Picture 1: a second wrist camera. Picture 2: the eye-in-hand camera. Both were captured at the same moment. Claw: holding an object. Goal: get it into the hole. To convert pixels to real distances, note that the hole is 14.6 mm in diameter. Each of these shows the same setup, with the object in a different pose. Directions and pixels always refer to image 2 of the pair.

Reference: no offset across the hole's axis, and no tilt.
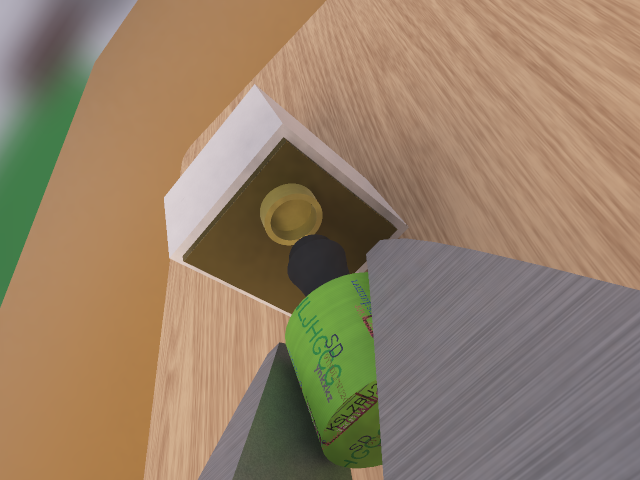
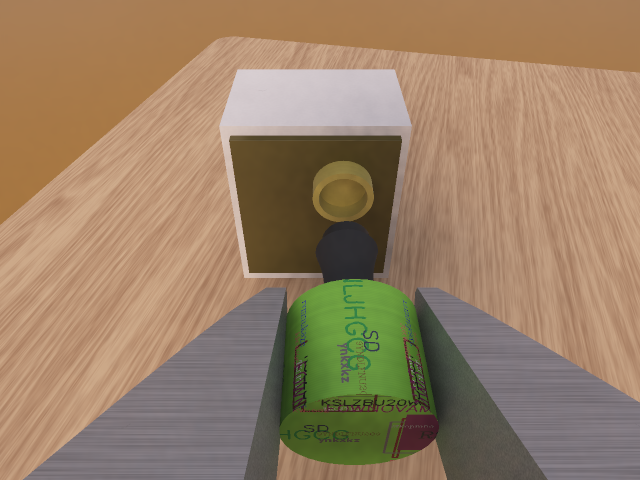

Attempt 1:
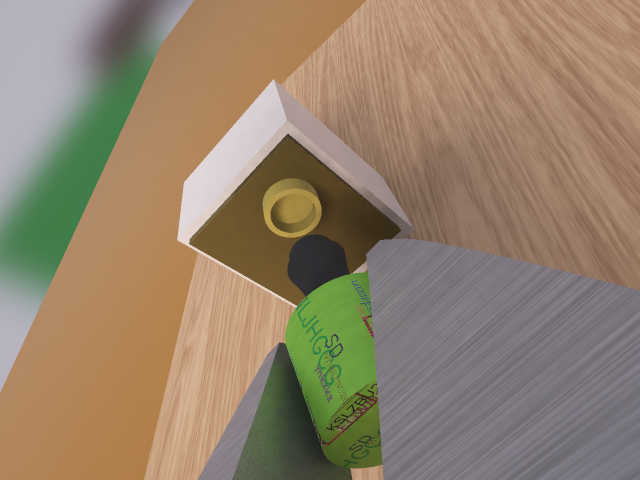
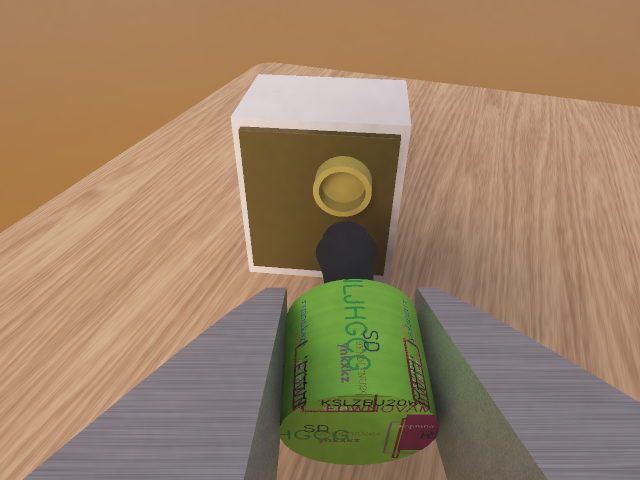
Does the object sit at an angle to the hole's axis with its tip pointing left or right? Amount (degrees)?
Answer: Left, 7°

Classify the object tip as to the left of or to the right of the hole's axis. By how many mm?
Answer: Right, 3 mm
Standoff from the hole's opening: 23 mm
